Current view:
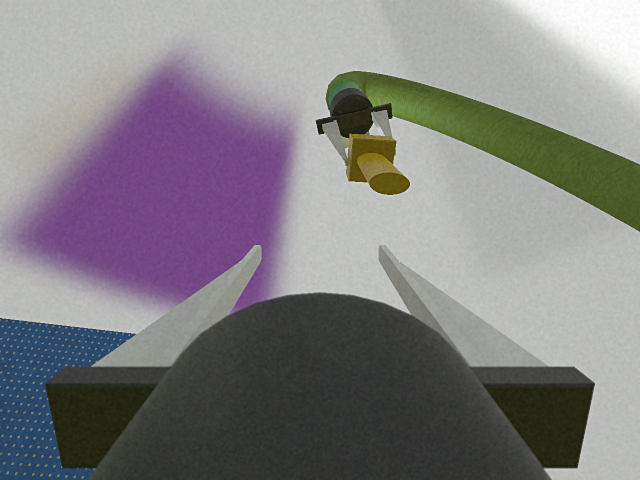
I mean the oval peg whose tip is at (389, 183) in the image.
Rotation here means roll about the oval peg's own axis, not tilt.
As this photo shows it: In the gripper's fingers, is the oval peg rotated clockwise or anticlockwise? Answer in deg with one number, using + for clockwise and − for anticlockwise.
16
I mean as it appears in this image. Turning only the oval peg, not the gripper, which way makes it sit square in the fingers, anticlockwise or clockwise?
Anticlockwise
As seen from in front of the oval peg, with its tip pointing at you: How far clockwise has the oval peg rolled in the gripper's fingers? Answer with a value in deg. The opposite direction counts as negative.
16
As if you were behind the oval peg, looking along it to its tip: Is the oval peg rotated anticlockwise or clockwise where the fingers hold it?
Anticlockwise
